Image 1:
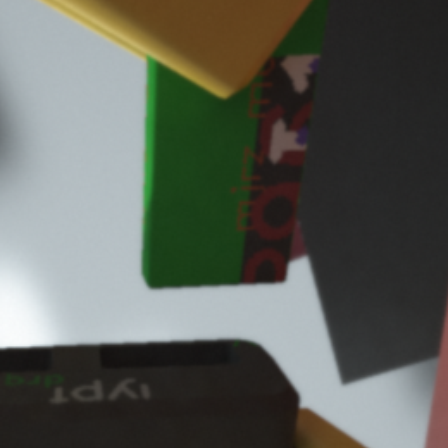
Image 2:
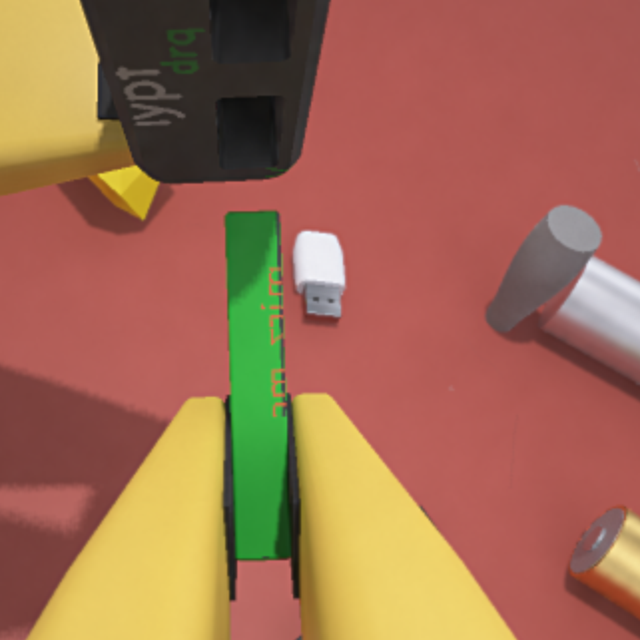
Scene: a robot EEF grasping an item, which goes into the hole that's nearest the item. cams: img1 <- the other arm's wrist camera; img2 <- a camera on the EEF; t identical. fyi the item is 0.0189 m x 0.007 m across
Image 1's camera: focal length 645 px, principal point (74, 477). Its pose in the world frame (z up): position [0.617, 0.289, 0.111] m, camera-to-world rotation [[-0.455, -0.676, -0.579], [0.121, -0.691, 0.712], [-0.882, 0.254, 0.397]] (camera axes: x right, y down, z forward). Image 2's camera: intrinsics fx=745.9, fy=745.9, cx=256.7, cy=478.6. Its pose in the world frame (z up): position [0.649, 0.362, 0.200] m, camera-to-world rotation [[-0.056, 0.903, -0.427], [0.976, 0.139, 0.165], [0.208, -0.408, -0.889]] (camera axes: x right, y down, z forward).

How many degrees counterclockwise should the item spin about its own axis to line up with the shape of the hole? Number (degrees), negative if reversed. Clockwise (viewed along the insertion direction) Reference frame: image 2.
-2
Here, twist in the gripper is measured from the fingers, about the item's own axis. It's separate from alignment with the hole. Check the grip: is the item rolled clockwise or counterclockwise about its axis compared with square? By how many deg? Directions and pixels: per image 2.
0°
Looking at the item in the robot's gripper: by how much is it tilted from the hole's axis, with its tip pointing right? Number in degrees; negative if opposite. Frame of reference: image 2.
1
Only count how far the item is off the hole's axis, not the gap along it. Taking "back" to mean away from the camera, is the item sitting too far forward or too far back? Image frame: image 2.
too far back
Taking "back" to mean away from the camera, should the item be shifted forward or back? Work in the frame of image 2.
forward
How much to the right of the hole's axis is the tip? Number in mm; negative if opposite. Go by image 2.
-0.3
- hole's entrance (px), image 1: (168, 355)
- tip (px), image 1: (211, 279)
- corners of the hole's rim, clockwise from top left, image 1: (98, 347), (230, 342), (242, 363), (101, 369)
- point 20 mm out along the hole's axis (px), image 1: (175, 211)
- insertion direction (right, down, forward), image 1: [0.03, 0.84, 0.54]
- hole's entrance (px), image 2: (249, 136)
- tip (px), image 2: (253, 234)
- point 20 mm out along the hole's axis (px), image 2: (258, 290)
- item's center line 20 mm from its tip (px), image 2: (257, 380)
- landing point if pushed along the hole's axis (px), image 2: (248, 154)
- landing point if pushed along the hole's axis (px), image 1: (205, 354)
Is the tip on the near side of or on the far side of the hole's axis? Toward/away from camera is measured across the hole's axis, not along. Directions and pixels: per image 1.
far side
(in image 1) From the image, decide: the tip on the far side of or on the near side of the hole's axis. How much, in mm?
0.9 mm to the far side
